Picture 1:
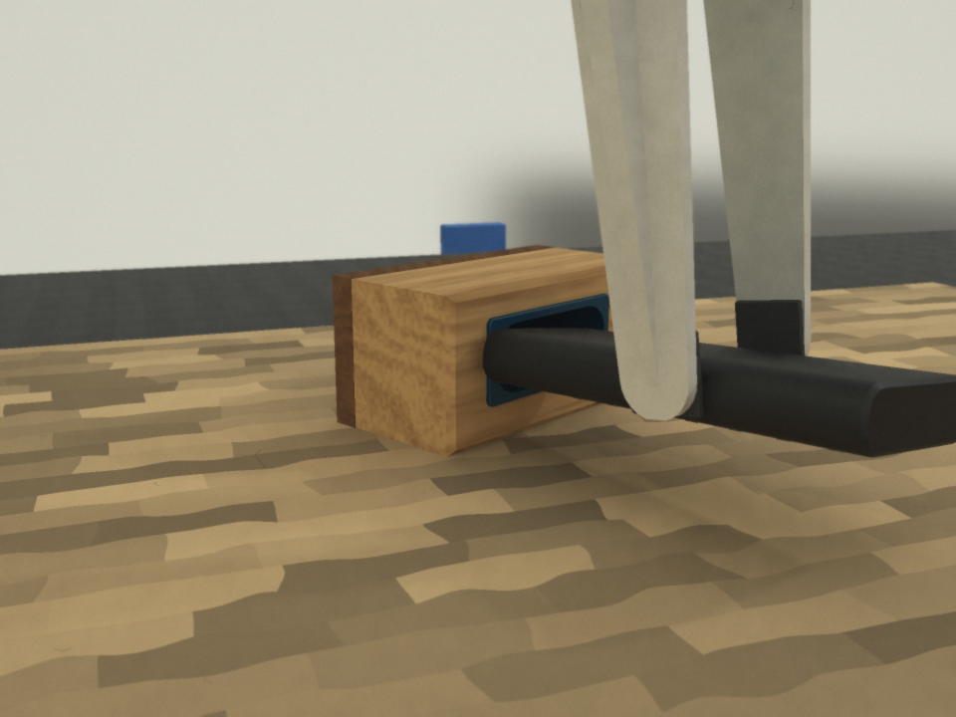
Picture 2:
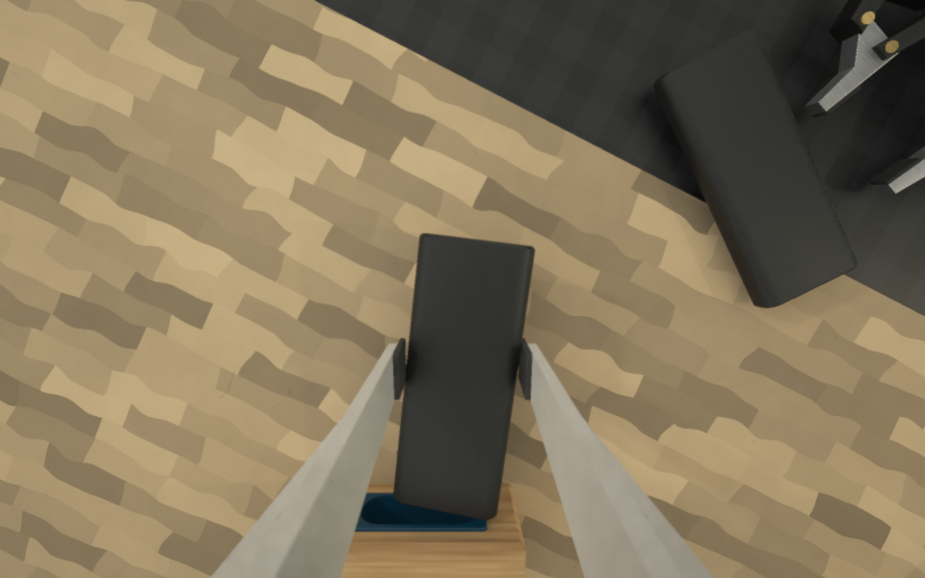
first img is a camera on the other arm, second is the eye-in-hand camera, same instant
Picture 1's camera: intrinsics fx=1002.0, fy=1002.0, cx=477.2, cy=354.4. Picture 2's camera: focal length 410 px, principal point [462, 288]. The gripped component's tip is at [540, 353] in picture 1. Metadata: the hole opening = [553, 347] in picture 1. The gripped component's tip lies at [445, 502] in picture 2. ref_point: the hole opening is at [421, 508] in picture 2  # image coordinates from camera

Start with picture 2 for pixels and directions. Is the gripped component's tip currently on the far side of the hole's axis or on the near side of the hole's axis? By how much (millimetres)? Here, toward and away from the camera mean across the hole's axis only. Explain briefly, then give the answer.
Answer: Picture 2: tip at [445, 502], hole at [421, 508]
Picture 1: tip at [540, 353], hole at [553, 347]
Let g be the gap along the axis, d the offset away from picture 2's camera, and s the offset to the right in picture 2
s ≈ 10.2 mm
In picture 2 it looks 2.0 mm out along the axis: 0.85 g + 0.53 d - 0.02 s = 2.0
In picture 1 it looks 2.4 mm across the axis (down is positive): 0.93 d + 0.36 s = 2.4
Solving: g = 3.4 mm, d = -1.4 mm
=> near side, 1.4 mm
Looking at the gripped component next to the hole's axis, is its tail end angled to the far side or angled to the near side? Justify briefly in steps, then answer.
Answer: If it were straight, the gripped component would be seen about 58° from end-on
It's seen about 54° from end-on
Its tail end leans 58 - 54 = 4° to the near side, so its tip points to the far side
=> near side
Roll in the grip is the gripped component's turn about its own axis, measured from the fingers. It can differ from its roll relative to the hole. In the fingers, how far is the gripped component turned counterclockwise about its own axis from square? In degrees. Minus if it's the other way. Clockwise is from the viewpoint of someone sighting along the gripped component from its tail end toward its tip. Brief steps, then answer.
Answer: Across its tip, its midline runs from [396, 492] to [494, 512]
Square in the fingers, that would run from [395, 496] to [494, 507]
So it's rolled about 8° clockwise
=> -8
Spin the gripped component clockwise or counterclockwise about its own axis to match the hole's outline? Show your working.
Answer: Across its tip, its midline runs from [396, 492] to [494, 512]
Matched to the hole, that would run from [395, 496] to [494, 507]
So it's rolled about 8° clockwise
=> counterclockwise
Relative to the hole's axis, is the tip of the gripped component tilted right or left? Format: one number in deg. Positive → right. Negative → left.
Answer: -6
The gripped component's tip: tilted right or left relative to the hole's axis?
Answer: left
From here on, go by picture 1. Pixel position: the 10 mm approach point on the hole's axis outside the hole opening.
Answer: [580, 353]
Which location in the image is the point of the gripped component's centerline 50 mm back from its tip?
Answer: [679, 376]
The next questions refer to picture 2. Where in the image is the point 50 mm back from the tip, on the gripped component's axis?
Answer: [458, 390]
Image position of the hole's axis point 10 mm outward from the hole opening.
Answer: [420, 486]
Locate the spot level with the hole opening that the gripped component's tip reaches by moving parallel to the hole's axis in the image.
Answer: [445, 509]
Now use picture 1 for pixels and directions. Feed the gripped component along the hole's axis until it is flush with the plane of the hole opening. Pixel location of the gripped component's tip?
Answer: [530, 351]
